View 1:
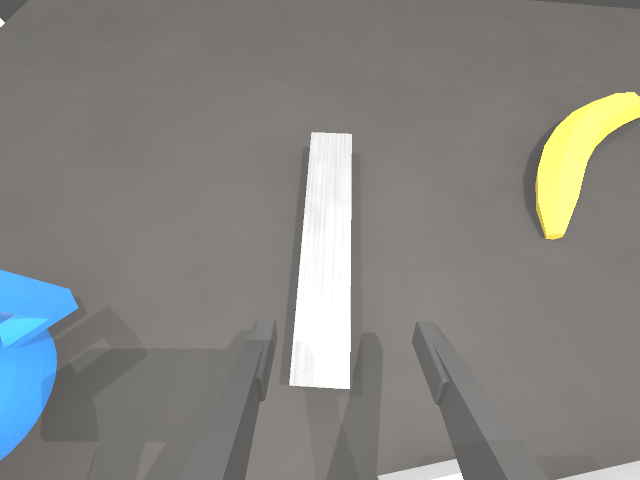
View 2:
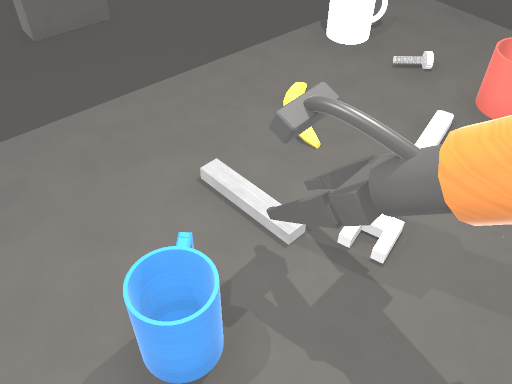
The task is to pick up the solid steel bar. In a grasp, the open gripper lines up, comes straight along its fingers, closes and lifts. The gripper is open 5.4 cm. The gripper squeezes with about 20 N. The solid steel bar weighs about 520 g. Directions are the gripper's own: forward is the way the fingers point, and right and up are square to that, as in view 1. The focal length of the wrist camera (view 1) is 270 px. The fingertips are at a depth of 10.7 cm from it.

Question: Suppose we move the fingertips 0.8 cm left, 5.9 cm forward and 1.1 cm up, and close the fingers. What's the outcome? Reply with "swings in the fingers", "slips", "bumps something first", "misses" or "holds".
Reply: holds

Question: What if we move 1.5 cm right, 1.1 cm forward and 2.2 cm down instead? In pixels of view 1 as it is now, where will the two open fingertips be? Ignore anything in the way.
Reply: [314, 348] and [430, 350]

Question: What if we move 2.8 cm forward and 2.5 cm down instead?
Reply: [287, 325] and [389, 327]

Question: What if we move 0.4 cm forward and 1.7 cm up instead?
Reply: [276, 287] and [417, 289]
